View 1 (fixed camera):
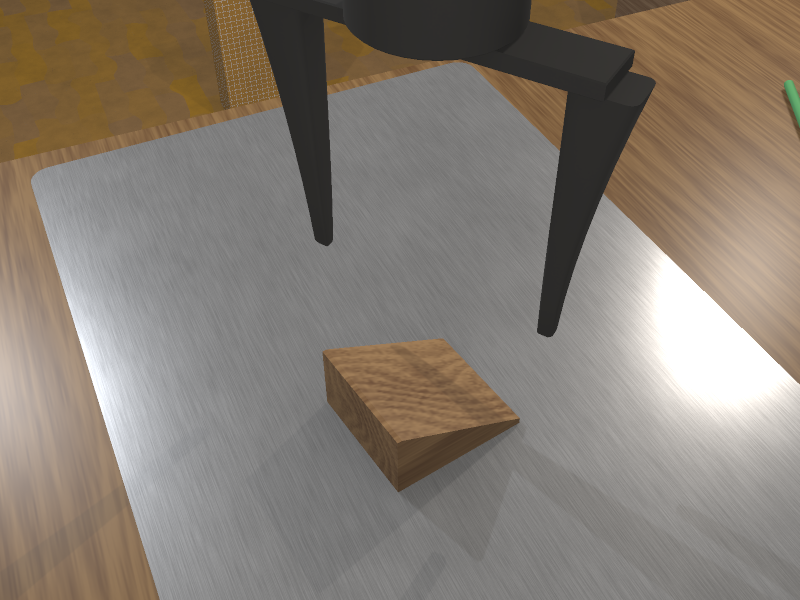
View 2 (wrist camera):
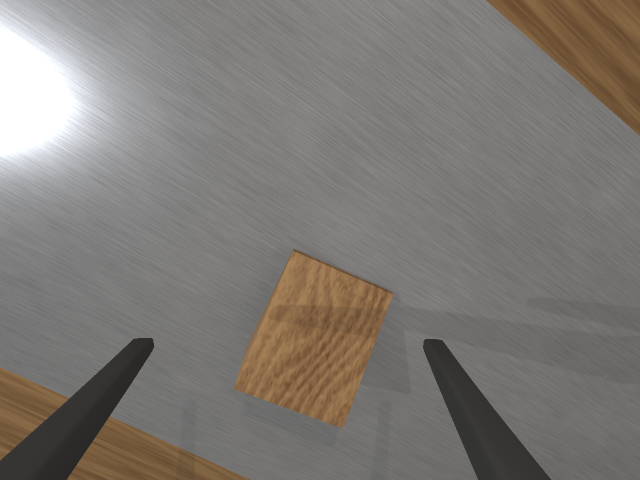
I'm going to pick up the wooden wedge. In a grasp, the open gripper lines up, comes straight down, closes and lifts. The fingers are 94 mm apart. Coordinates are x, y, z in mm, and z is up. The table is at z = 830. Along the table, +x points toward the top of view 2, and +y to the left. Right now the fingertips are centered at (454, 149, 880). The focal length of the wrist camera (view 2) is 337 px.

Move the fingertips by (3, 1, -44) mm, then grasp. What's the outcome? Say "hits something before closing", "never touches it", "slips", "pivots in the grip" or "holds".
slips

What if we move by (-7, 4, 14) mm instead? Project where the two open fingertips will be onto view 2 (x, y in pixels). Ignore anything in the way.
(124, 389) and (421, 390)
